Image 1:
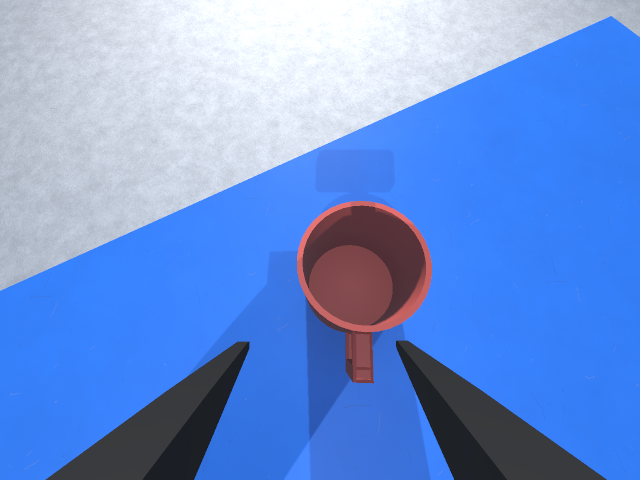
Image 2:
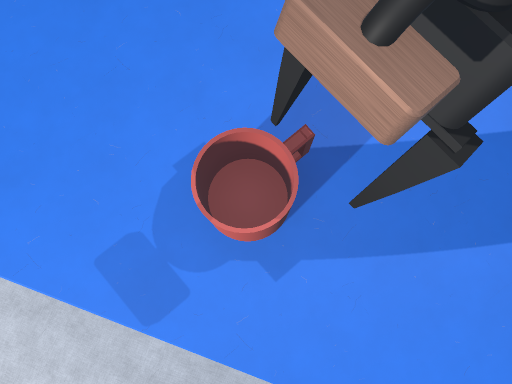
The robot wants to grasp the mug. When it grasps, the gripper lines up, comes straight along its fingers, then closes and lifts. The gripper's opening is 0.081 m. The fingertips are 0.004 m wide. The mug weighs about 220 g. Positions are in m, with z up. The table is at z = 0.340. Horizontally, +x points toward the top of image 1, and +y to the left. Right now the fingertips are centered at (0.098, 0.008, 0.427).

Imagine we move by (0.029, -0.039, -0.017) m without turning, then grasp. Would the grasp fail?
Yes.

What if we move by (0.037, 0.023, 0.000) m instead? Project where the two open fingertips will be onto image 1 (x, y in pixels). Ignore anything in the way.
(215, 278) and (351, 277)

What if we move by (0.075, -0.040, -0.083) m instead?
(321, 255) and (408, 254)
